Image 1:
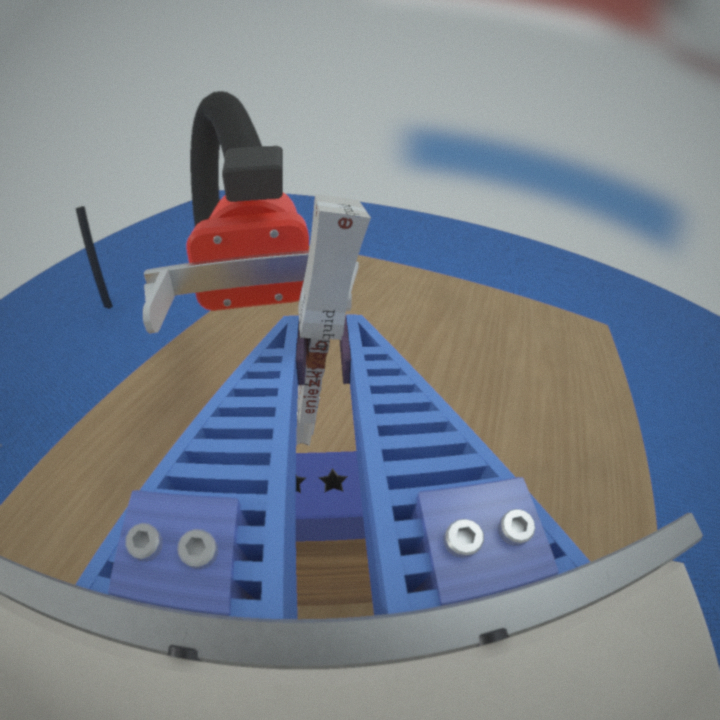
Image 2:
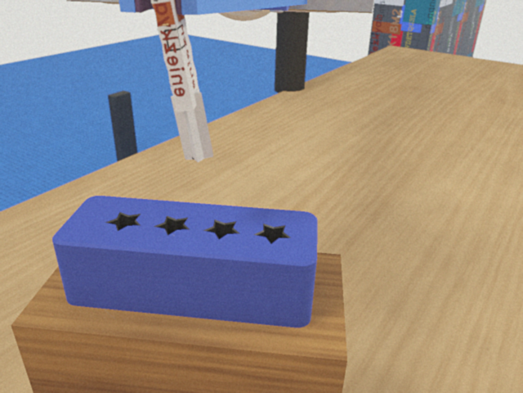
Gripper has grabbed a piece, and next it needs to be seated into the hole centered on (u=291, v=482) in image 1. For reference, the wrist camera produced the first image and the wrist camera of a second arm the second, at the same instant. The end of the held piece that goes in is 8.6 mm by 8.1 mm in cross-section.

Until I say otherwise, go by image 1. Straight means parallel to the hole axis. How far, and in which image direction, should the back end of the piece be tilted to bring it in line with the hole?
8.9° to the left
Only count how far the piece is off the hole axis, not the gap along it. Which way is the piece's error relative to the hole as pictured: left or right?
Right
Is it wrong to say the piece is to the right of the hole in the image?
No
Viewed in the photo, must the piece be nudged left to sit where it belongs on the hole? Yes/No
Yes
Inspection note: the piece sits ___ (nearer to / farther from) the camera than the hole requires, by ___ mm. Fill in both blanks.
Farther from, 1.4 mm
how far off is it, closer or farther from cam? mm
farther, 1.4 mm
